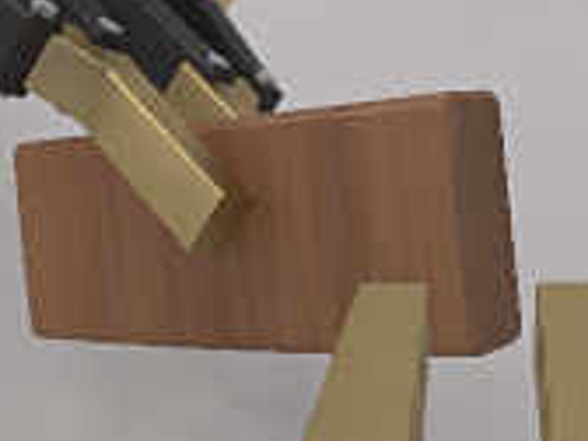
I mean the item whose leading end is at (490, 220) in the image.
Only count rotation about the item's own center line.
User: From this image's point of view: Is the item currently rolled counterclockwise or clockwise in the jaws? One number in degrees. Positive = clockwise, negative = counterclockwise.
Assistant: -12

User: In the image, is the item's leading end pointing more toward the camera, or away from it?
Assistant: toward

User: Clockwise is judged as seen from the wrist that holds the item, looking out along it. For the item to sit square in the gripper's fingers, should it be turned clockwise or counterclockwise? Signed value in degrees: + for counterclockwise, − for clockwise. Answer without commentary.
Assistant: 12

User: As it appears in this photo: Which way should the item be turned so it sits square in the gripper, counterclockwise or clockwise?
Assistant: clockwise
